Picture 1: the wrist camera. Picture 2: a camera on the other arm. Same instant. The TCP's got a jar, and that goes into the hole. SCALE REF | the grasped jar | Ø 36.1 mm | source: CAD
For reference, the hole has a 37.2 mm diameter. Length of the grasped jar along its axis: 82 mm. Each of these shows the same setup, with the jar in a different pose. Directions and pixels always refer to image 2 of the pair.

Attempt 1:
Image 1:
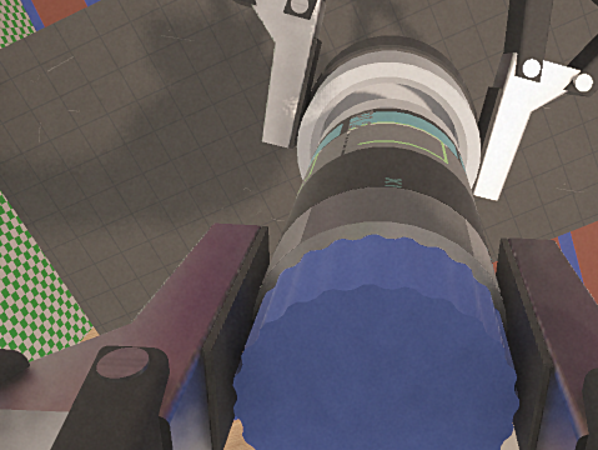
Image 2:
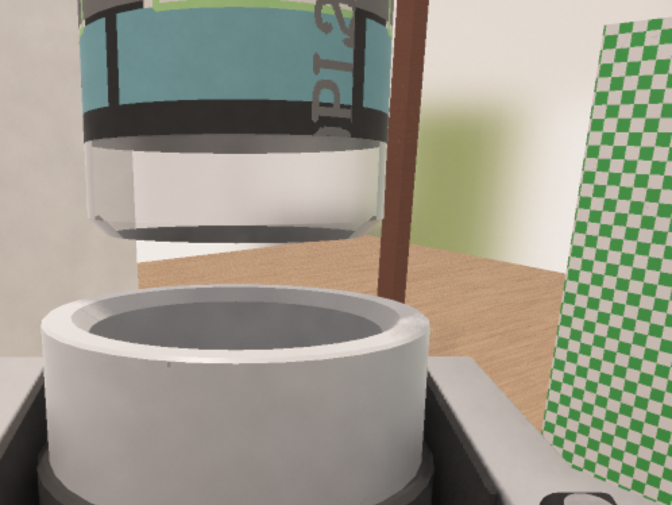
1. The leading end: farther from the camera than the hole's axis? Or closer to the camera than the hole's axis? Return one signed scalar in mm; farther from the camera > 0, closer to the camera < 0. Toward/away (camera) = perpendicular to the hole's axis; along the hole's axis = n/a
0.0

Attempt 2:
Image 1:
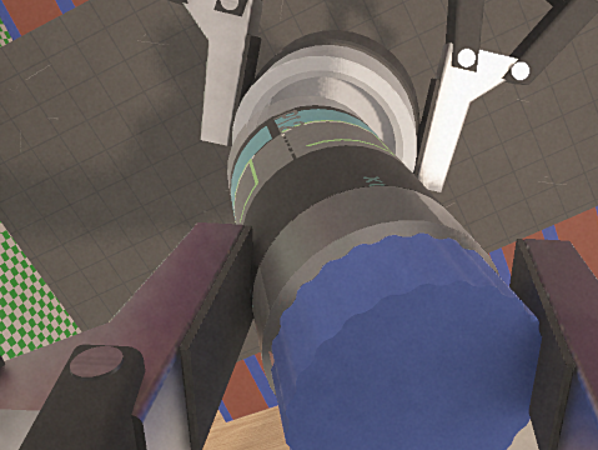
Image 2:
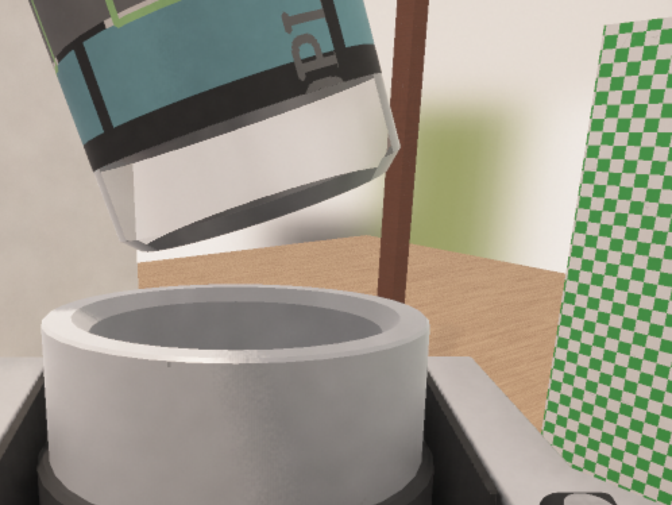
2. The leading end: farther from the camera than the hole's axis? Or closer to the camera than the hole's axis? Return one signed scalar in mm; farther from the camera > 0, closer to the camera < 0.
0.9

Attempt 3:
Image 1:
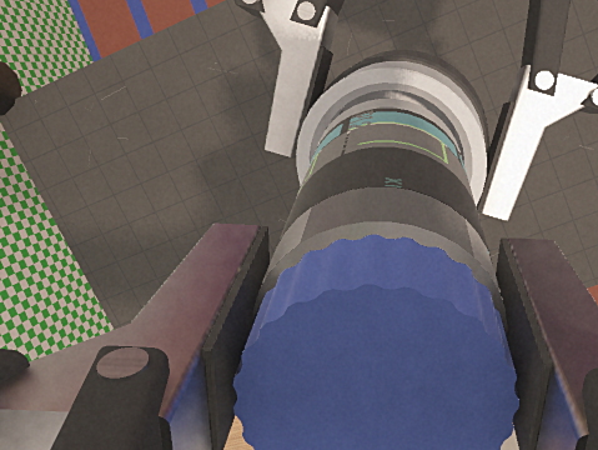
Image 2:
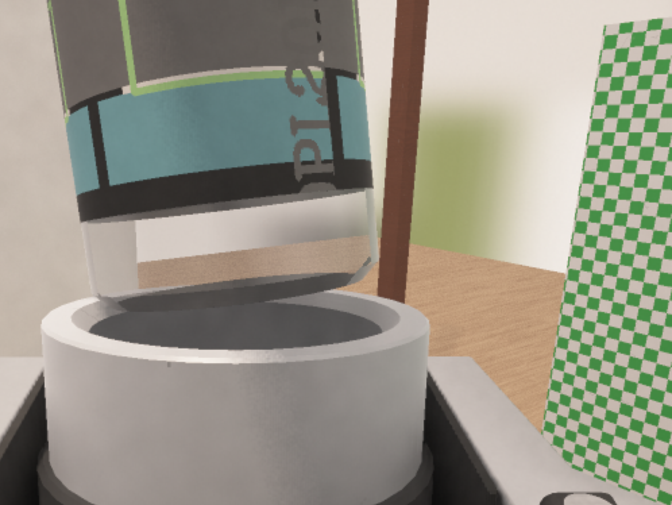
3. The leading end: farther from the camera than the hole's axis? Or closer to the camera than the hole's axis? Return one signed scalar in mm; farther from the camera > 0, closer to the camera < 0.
0.0

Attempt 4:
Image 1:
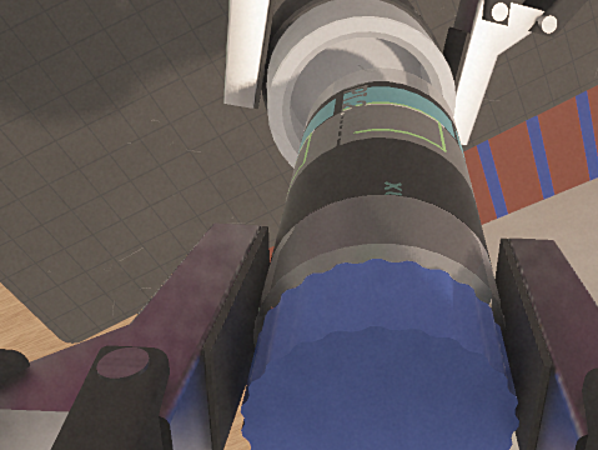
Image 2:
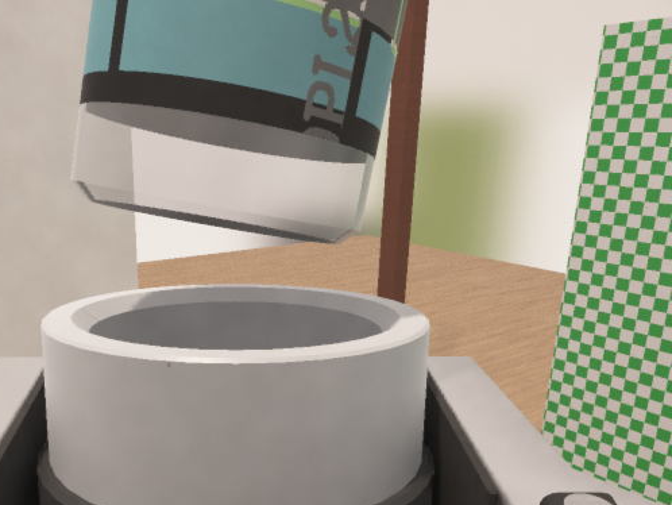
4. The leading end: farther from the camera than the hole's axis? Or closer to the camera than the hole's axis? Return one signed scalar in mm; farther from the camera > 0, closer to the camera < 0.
1.0

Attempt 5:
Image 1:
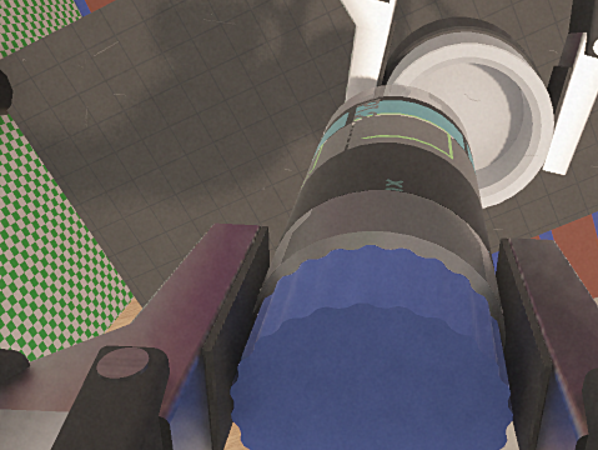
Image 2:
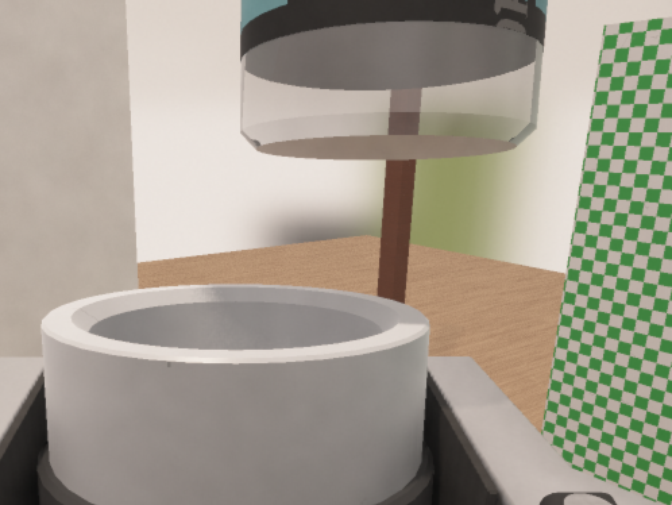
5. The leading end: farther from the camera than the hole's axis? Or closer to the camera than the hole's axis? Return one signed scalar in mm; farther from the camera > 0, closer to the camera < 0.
5.6

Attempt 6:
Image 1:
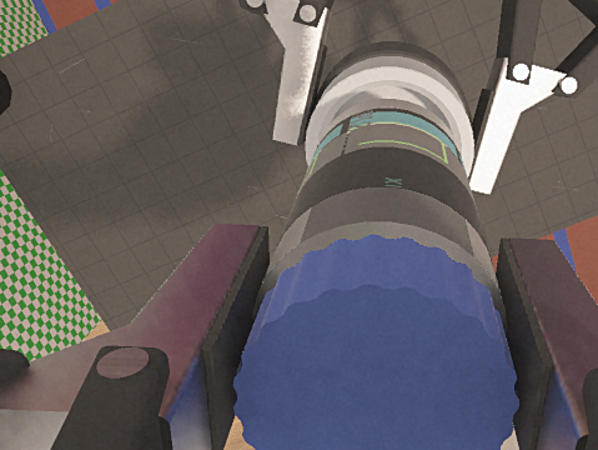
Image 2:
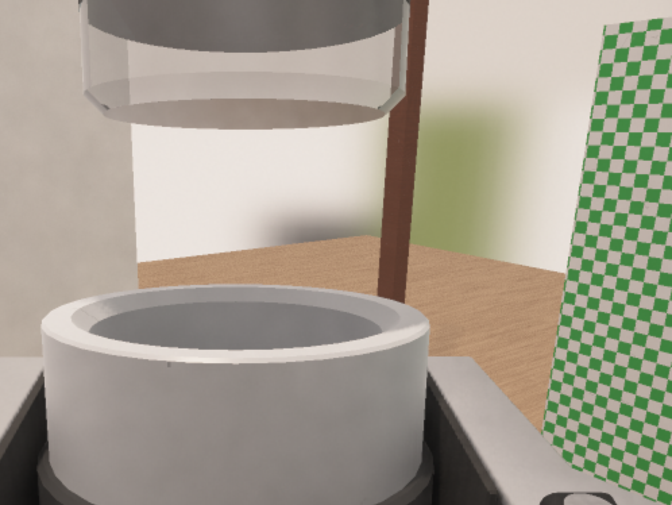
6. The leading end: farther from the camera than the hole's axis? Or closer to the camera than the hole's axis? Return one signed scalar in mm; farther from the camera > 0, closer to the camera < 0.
-3.6
